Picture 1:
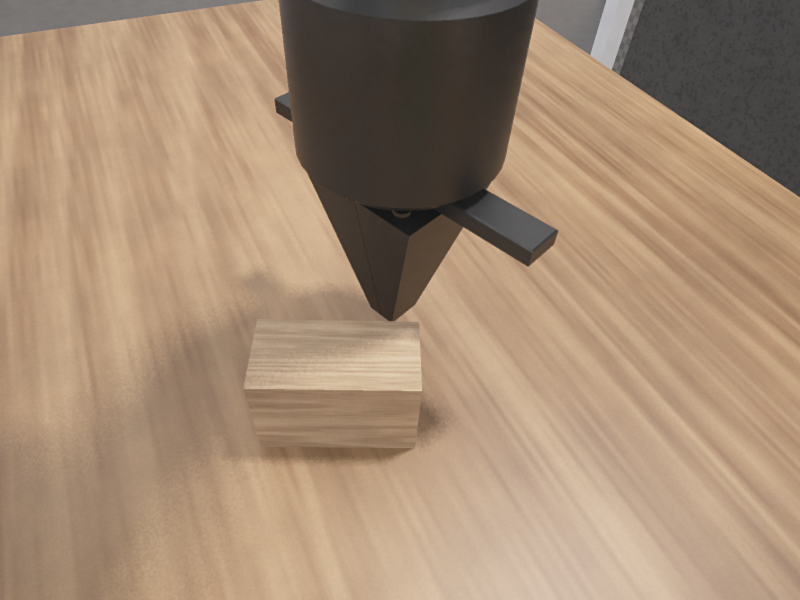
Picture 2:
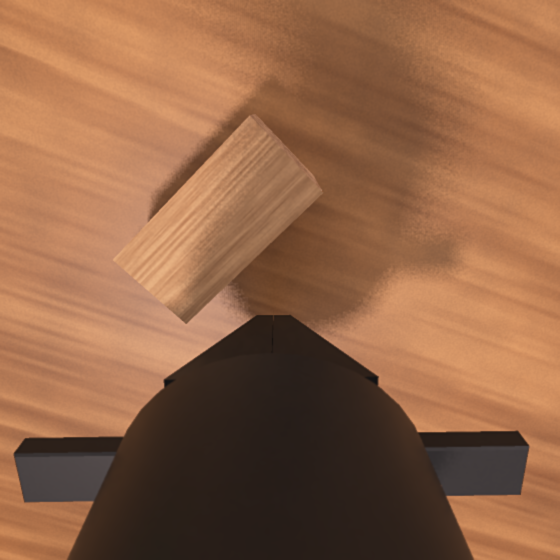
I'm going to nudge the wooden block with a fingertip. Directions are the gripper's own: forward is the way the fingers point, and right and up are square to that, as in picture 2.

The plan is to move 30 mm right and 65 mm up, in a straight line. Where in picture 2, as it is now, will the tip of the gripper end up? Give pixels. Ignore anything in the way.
(374, 125)

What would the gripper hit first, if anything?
The wooden block
